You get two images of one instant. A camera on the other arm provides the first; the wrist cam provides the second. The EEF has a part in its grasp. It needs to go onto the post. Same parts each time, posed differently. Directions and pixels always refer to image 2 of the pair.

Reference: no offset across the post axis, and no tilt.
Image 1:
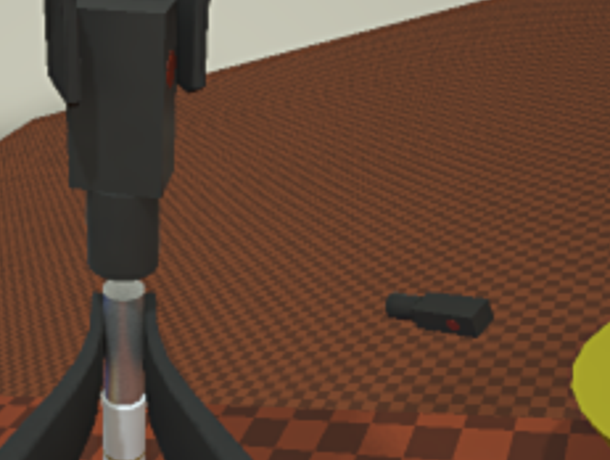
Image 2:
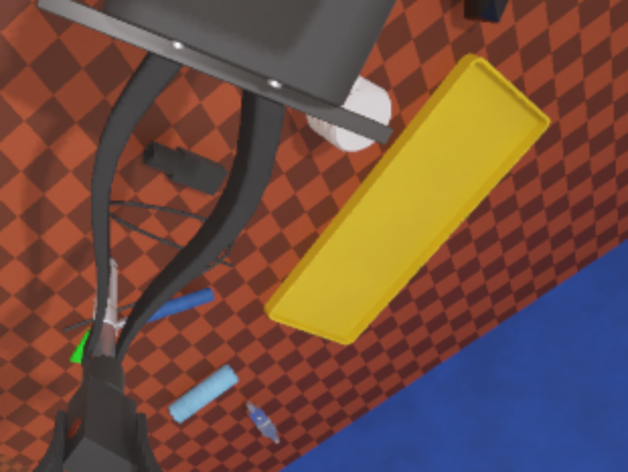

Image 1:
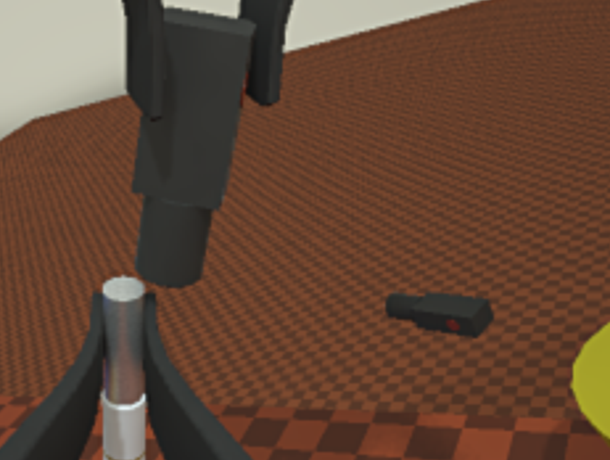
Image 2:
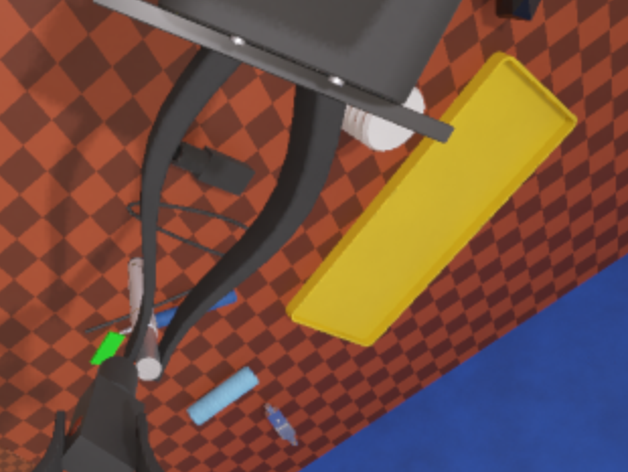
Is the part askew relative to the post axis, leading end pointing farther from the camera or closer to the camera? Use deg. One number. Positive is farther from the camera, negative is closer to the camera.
0.8
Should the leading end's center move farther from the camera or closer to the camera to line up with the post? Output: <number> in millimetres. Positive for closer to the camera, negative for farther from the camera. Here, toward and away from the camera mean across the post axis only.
0.6

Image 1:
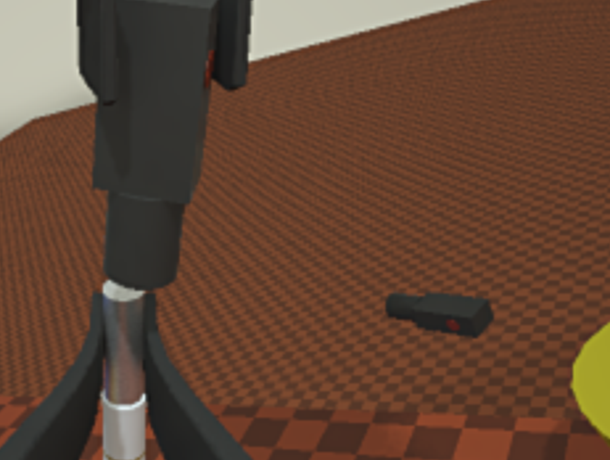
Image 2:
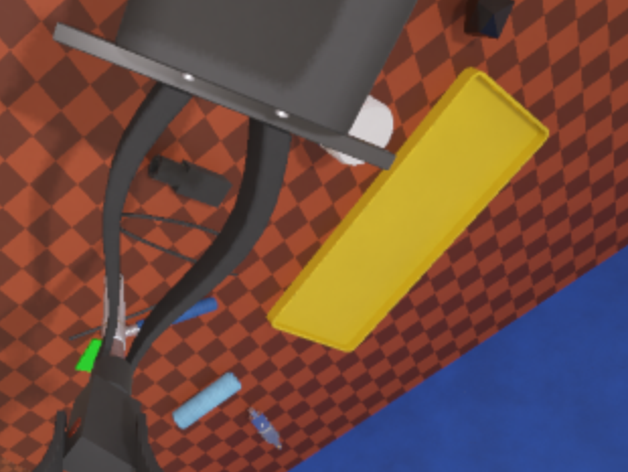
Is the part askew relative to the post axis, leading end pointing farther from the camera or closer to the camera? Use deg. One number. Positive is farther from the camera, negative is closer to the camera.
0.0
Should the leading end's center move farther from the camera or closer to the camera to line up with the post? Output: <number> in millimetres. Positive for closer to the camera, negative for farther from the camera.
-9.5
